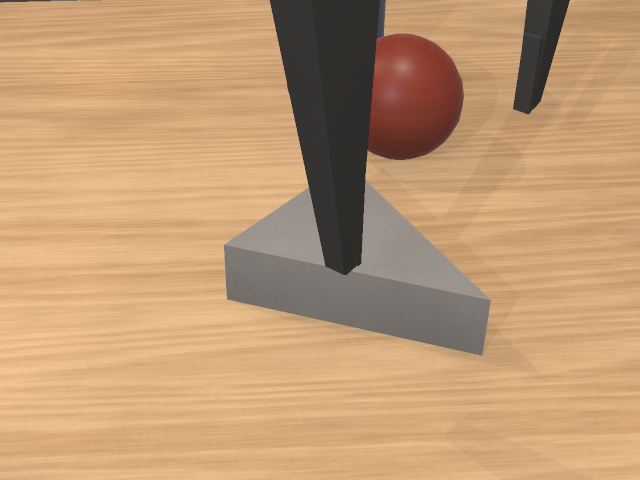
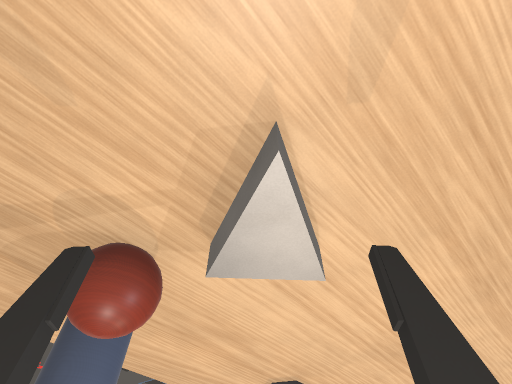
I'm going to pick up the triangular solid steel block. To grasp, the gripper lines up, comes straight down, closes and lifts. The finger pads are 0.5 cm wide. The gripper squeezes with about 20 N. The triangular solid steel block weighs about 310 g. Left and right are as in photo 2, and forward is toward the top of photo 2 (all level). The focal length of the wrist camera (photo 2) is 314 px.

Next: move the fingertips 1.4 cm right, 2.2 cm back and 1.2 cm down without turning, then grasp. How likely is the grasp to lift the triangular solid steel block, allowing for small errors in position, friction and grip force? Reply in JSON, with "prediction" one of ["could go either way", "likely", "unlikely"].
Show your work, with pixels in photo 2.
Open fingertips: [158, 262] and [383, 261]
Their height above the table: 2.8 cm
Way in: clear.
Between the pads: nothing. They close 0.8 cm short of it.
Answer: {"prediction": "unlikely"}

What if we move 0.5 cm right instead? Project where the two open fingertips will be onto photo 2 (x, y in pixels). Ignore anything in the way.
[108, 251] and [384, 250]

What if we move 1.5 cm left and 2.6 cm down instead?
[82, 197] and [312, 196]
